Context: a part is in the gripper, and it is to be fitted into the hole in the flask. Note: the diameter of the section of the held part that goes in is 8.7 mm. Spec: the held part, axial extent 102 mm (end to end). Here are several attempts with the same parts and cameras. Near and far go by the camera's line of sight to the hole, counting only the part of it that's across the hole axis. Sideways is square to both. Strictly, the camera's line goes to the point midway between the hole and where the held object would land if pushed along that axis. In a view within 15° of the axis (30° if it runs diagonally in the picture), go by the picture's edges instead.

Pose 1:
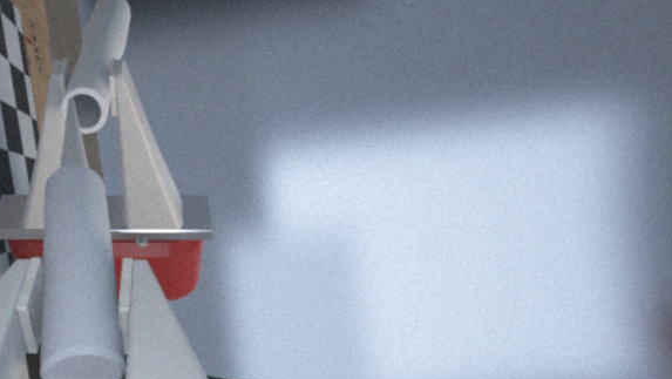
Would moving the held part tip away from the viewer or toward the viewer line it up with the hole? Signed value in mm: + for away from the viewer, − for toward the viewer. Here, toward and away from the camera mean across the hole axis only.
2.7
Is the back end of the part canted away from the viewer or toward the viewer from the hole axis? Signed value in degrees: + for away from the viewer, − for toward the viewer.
1.8
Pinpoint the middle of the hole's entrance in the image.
[83, 111]
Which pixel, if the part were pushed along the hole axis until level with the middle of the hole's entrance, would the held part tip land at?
[71, 97]

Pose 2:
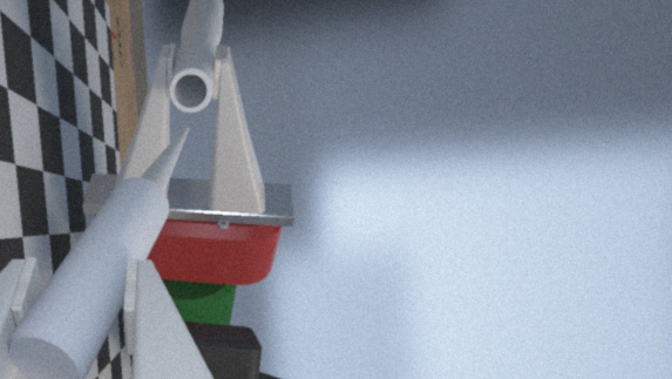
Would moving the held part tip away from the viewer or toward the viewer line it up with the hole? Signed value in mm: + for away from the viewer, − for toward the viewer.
-4.5
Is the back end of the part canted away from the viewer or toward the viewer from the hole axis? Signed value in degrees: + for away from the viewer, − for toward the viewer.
1.5
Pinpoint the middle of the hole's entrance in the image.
[190, 91]
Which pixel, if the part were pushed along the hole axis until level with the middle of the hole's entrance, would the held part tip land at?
[190, 105]

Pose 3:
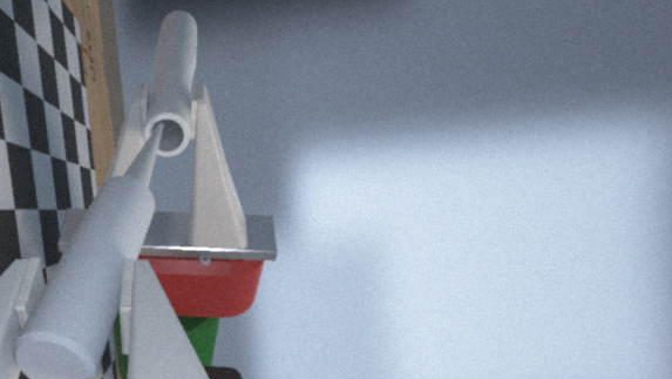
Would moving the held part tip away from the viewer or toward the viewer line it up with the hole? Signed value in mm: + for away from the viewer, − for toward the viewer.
3.2
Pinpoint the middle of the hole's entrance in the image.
[166, 135]
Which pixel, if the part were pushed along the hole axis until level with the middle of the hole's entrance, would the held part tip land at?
[160, 125]

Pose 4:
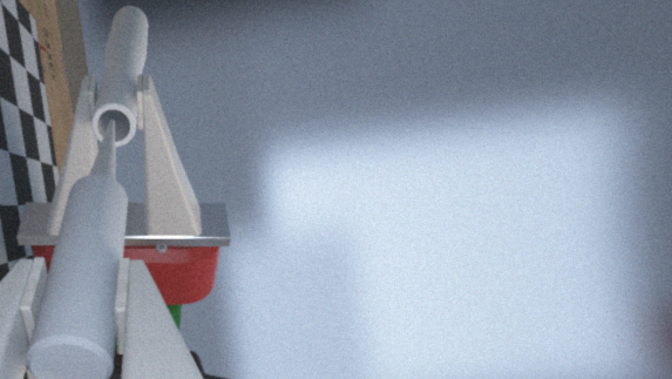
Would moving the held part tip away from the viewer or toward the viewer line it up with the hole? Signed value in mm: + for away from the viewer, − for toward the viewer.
3.5
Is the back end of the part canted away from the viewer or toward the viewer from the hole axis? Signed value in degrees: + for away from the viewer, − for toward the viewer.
0.0
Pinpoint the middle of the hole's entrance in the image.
[113, 126]
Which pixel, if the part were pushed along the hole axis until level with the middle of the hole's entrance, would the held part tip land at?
[113, 115]

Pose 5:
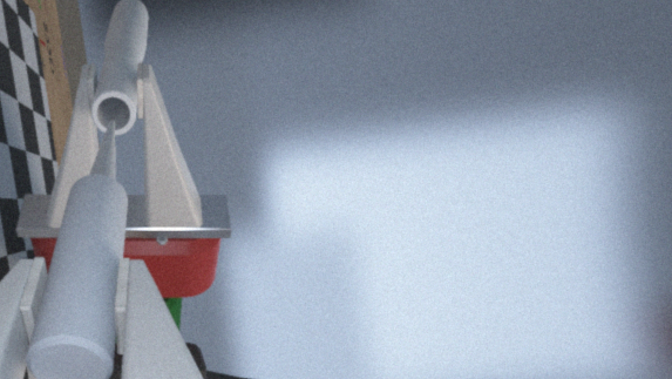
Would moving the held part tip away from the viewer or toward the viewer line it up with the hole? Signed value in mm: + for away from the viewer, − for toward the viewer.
0.0
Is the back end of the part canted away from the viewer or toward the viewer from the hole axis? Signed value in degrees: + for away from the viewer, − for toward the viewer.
0.0
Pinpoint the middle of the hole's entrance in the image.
[113, 114]
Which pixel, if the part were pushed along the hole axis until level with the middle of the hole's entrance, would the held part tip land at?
[113, 114]

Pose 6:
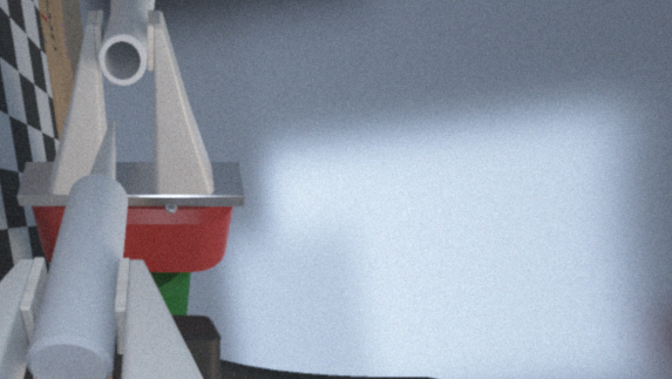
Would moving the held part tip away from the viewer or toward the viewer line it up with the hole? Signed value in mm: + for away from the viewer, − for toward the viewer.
-17.0
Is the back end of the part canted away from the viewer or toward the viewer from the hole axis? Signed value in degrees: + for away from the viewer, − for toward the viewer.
0.0
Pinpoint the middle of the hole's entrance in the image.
[122, 60]
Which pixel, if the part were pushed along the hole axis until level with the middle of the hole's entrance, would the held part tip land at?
[113, 114]

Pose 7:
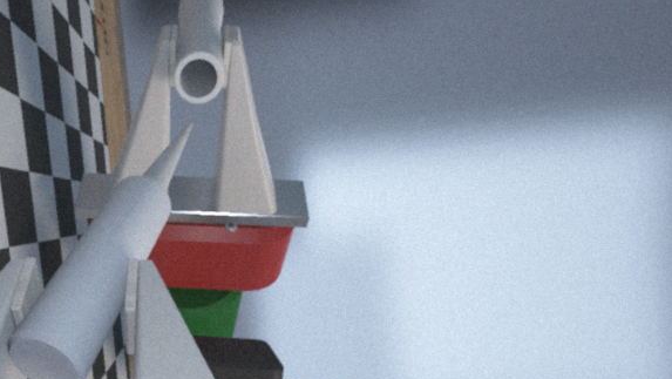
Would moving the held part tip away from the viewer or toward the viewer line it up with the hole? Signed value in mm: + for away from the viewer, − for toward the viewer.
-13.3
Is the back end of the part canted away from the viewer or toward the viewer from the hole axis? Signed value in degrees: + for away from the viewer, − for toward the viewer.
0.3
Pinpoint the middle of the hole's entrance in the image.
[198, 78]
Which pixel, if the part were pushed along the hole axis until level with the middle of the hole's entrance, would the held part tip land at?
[190, 122]

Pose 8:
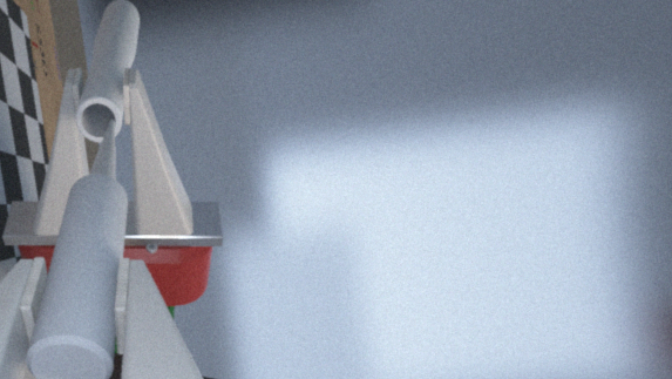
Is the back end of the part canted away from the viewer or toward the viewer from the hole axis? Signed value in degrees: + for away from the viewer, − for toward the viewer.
0.0
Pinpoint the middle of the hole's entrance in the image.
[98, 120]
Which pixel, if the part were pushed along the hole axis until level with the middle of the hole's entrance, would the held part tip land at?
[112, 122]
